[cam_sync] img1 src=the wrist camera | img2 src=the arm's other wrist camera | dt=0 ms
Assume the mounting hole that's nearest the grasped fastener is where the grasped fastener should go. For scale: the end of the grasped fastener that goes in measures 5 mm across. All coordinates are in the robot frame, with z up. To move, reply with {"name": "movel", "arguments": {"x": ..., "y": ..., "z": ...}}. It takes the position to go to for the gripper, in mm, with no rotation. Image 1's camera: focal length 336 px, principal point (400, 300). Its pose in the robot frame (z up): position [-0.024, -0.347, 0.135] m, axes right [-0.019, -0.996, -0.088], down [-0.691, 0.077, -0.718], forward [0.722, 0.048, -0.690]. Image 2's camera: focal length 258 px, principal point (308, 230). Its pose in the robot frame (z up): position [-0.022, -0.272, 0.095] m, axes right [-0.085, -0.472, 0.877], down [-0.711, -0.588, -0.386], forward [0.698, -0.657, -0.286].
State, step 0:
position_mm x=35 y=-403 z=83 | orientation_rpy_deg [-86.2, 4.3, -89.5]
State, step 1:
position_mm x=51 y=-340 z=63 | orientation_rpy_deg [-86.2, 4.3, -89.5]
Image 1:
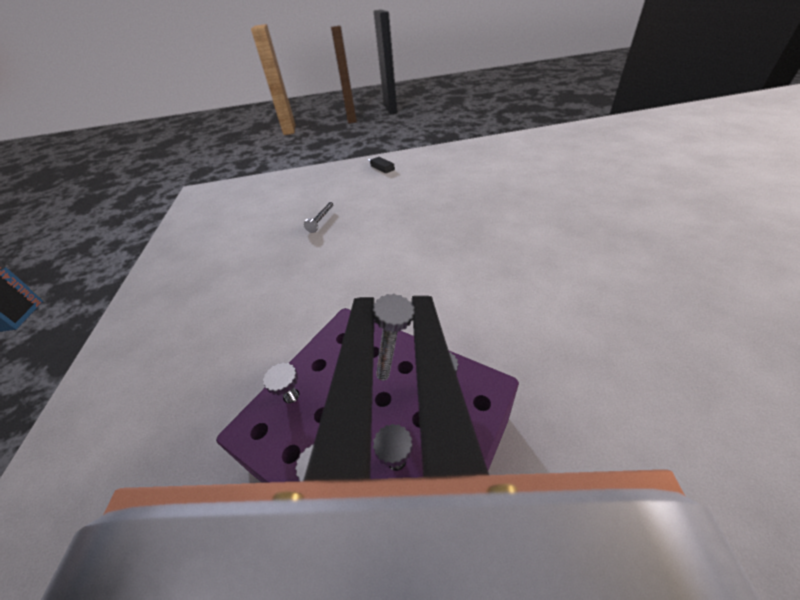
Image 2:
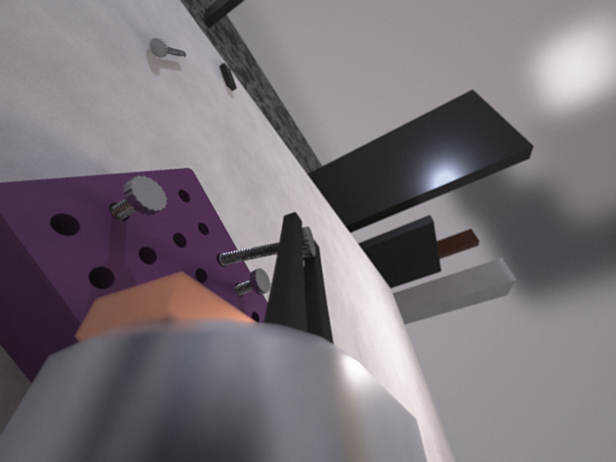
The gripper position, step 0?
x=35 y=-403 z=83

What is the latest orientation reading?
[-86.2, 4.3, -89.5]
